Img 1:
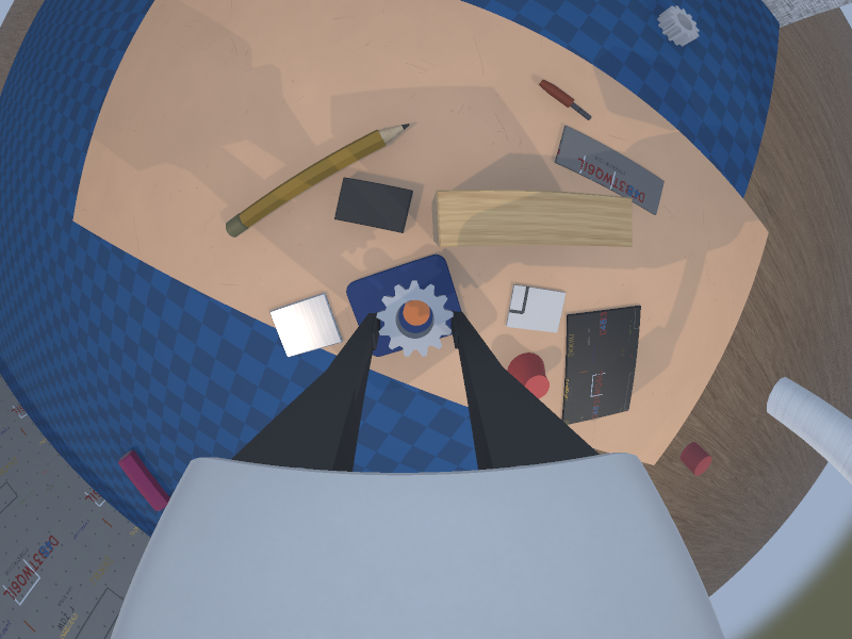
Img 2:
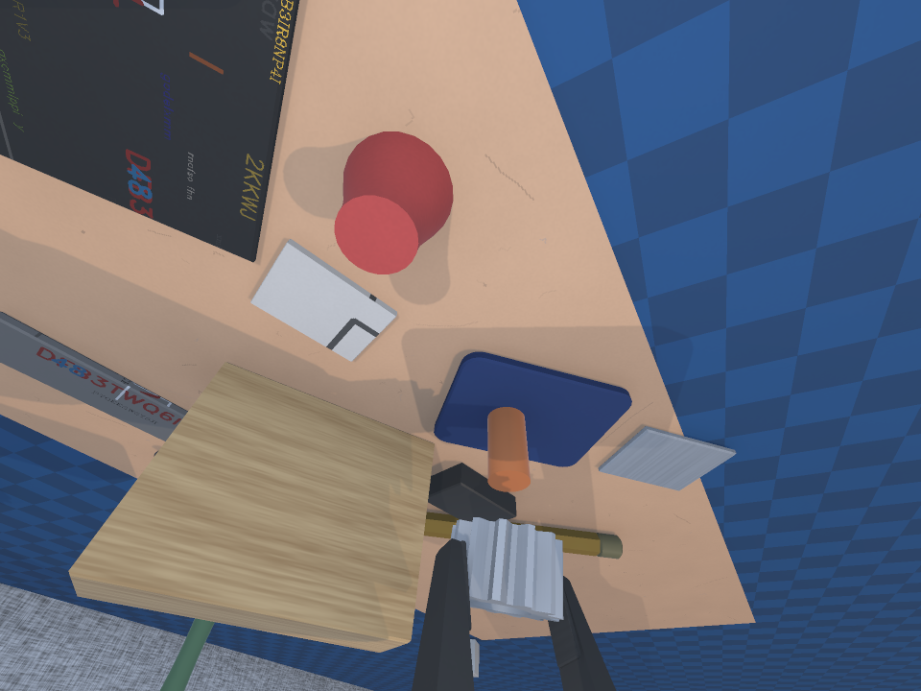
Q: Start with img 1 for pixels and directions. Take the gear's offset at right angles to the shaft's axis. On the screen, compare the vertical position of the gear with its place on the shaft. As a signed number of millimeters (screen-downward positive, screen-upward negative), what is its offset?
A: -2.3 mm

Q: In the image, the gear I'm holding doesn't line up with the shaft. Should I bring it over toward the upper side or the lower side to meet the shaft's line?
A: lower

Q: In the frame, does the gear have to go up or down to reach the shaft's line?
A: It has to go down in the frame.

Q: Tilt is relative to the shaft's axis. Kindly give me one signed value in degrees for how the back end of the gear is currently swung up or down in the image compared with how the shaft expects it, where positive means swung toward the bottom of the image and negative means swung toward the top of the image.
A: -11°
